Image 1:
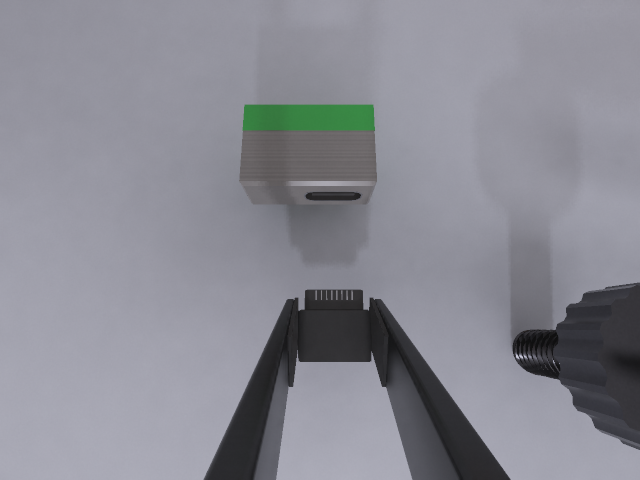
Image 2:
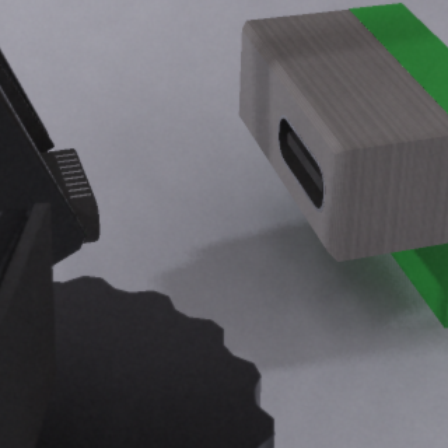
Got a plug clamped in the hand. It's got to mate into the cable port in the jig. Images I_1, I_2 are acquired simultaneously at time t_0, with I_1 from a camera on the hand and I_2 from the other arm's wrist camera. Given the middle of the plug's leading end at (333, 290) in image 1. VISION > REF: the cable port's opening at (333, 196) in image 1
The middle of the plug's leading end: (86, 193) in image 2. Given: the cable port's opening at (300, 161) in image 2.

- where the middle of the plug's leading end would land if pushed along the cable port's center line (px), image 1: (332, 196)
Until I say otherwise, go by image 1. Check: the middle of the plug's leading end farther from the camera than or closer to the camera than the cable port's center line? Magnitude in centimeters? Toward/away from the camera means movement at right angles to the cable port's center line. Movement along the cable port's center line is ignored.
0.02 cm farther
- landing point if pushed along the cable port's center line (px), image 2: (300, 162)
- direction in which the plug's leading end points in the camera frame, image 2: [0.95, -0.09, 0.31]
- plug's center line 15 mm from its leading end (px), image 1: (334, 330)
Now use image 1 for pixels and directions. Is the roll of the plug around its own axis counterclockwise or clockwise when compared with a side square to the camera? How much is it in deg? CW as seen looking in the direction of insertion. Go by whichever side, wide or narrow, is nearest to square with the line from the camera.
2° clockwise
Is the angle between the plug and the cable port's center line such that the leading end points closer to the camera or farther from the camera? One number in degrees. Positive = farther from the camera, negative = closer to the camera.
0
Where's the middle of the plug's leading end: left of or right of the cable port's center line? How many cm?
0.02 cm left
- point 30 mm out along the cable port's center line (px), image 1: (333, 265)
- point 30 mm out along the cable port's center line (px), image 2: (141, 185)
